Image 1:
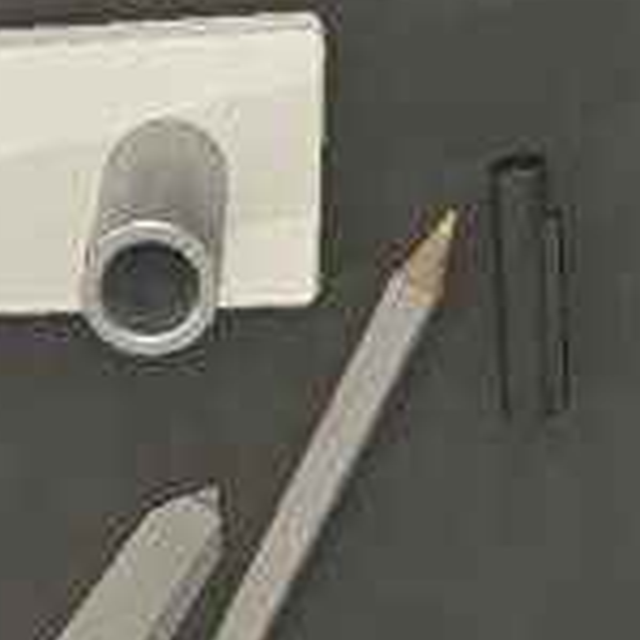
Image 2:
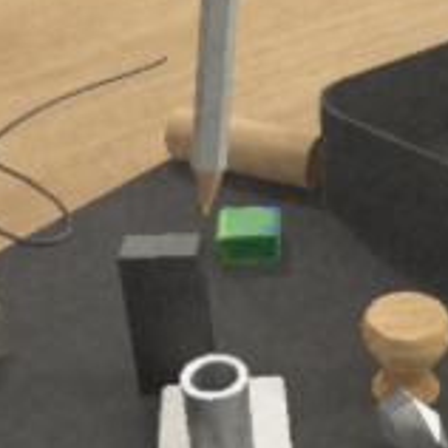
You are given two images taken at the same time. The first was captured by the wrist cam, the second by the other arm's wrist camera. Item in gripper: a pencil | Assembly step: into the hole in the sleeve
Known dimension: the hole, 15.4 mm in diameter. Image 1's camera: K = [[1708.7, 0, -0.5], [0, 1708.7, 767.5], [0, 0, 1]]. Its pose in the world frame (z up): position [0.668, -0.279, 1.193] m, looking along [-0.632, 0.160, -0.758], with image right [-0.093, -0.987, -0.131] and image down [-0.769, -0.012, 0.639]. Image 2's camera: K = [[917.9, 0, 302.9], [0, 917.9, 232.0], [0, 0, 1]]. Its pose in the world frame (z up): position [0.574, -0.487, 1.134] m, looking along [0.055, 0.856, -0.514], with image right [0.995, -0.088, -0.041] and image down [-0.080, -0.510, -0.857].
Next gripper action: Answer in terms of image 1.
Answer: Tilt the pencil's tail end 13 degrees right and 7 degrees away from the camera, pivoting on its leading end. Move the pencil 11.5 mm left and 5.0 mm away from the camera. Then guide it straight in.
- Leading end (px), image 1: [213, 491]
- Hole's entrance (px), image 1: [149, 291]
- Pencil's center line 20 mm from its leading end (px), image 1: [169, 557]
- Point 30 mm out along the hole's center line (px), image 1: [135, 383]
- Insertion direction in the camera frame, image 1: [0.13, -0.64, 0.76]
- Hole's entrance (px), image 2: [214, 375]
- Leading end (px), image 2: [205, 215]
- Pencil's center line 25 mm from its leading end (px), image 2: [211, 123]
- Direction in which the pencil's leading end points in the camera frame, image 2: [-0.10, 0.94, 0.31]
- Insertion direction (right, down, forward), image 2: [0.04, 0.86, 0.51]
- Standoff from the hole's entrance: 65.3 mm
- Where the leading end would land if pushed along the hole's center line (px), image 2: [225, 400]
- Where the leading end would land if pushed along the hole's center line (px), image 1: [229, 266]
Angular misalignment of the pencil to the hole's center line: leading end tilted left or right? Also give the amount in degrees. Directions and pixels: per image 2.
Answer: 10 degrees left
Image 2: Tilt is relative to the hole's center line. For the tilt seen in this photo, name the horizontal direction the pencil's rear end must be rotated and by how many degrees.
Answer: Left, 10°
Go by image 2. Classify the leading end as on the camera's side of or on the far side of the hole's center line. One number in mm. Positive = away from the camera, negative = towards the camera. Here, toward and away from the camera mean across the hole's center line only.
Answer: -12.2
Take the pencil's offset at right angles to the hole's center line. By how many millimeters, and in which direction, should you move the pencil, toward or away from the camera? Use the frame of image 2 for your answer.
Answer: 12.2 mm away from the camera
